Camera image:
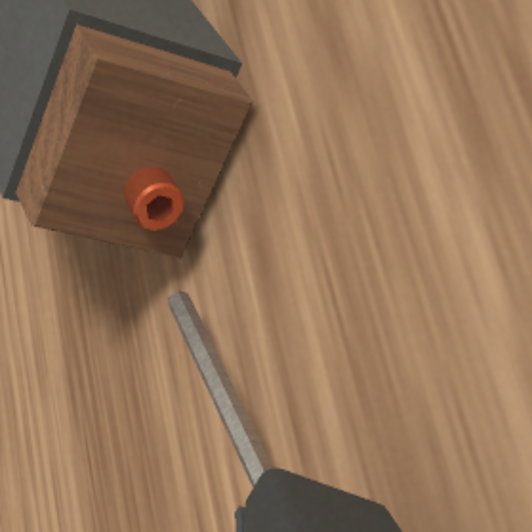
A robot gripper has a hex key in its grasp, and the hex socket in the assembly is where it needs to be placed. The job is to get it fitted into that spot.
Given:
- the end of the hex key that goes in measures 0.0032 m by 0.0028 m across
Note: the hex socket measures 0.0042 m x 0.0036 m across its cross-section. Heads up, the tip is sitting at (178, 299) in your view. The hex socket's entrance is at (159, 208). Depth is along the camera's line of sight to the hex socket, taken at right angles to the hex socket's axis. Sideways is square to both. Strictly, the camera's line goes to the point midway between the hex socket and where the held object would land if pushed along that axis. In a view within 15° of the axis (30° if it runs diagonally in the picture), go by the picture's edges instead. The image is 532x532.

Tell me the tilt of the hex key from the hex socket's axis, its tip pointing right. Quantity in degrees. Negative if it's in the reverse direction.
+3
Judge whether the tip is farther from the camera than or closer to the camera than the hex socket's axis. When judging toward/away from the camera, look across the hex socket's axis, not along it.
farther
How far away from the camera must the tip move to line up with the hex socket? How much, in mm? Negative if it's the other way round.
-10
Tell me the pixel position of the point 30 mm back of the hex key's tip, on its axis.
(244, 438)
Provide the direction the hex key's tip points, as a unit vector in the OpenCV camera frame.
[-0.27, -0.68, 0.68]
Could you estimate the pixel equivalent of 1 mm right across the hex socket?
7.5
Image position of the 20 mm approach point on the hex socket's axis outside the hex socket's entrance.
(209, 291)
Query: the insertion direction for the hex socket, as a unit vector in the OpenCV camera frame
[-0.32, -0.68, 0.66]
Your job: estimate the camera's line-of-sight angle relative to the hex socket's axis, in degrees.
35°
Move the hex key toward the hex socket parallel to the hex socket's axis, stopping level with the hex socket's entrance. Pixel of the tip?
(164, 275)
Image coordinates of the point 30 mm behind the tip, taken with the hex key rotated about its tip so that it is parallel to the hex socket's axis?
(256, 437)
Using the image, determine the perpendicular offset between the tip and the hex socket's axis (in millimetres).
11 mm
